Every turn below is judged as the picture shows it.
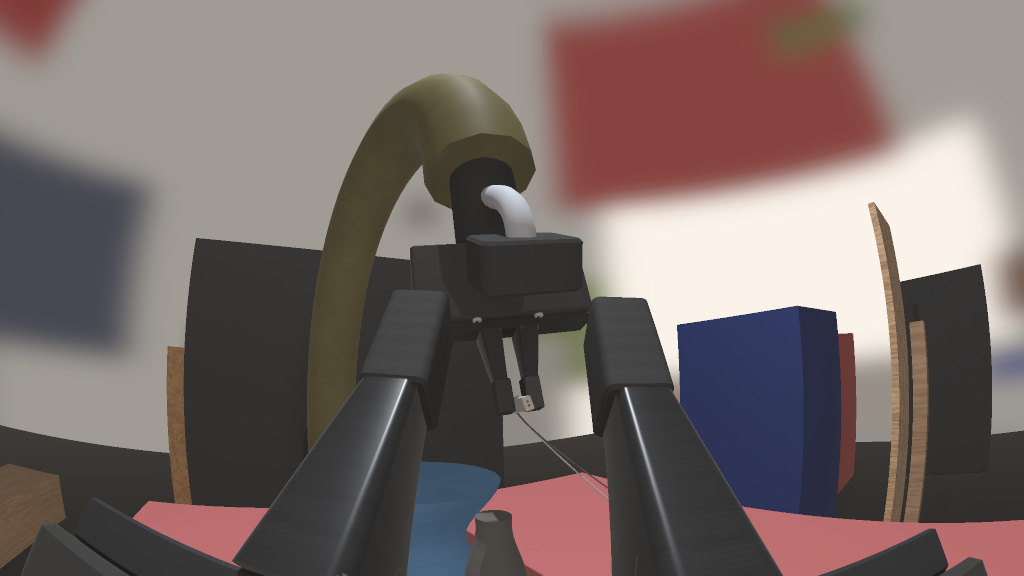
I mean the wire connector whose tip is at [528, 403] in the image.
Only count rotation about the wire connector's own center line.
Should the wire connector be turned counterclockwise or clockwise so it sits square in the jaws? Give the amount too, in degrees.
13.1 deg clockwise
